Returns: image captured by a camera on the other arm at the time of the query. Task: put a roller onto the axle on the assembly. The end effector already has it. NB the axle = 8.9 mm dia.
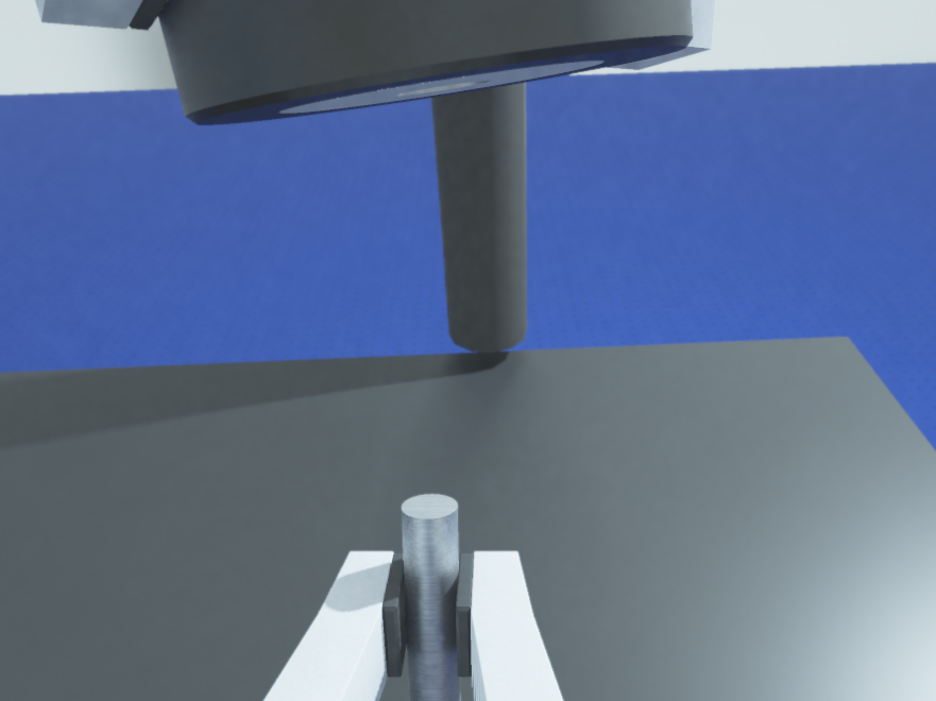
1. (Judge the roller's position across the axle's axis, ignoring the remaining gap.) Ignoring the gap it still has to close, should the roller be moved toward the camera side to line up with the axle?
No
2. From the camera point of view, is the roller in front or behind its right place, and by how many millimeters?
In front, 19.3 mm
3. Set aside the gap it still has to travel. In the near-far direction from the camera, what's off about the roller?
It's too near the camera.
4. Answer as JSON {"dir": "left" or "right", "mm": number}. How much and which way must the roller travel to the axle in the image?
{"dir": "left", "mm": 3.1}
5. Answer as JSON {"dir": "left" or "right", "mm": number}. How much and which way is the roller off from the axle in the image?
{"dir": "right", "mm": 3.1}
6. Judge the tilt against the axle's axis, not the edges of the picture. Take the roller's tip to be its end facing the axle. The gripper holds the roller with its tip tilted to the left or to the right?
The tip is tilted to the right.
